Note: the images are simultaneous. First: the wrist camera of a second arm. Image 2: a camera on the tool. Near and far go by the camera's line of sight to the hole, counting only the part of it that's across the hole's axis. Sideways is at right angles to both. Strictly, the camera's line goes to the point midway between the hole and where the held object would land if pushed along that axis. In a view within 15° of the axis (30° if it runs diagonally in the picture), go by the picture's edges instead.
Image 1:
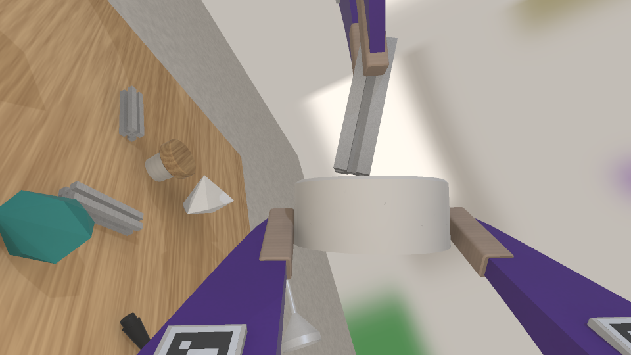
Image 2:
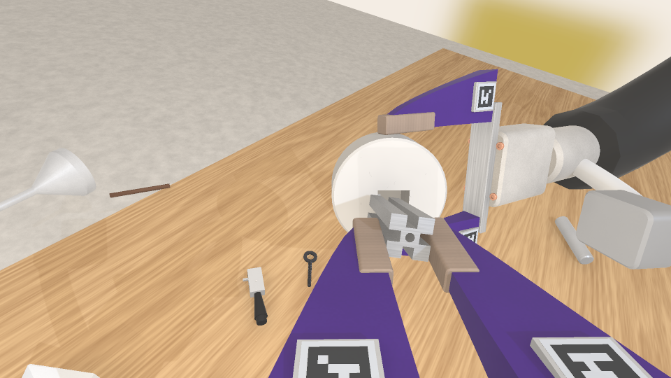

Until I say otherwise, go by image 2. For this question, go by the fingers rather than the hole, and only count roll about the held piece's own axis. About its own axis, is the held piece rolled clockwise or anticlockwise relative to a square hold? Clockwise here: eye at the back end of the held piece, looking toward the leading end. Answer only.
Clockwise
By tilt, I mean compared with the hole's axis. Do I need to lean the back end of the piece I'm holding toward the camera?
No.
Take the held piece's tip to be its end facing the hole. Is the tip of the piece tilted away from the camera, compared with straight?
Yes
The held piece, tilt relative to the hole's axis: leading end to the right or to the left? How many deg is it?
Left, 5°
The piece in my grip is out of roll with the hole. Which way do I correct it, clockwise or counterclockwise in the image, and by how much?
Counterclockwise, by 8°.
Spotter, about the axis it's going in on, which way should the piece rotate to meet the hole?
Counterclockwise
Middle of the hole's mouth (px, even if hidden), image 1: (356, 181)
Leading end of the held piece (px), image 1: (351, 173)
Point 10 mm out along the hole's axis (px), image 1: (356, 157)
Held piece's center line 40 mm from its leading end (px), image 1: (370, 85)
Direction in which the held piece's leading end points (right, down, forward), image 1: [-0.21, 0.97, -0.09]
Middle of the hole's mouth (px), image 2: (392, 205)
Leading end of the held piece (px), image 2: (382, 210)
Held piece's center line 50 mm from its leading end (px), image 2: (404, 231)
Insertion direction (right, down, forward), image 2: [-0.01, -0.30, 0.95]
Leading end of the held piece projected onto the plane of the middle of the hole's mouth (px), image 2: (381, 207)
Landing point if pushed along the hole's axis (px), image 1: (351, 182)
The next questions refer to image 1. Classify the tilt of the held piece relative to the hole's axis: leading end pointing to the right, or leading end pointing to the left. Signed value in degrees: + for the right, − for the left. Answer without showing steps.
-12
